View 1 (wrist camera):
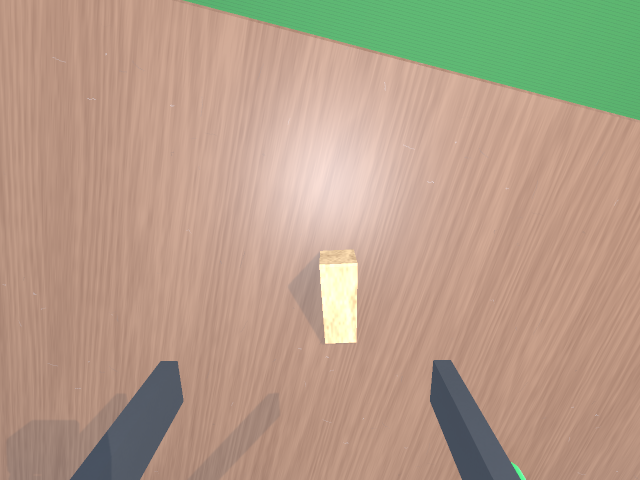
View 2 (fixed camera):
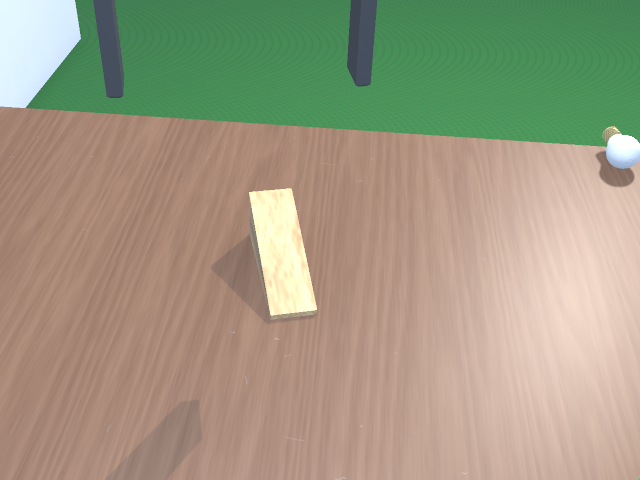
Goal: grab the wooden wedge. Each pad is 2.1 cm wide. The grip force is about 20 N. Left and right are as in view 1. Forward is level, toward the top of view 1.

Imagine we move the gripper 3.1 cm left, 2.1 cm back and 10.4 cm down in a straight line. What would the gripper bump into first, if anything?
The wooden wedge
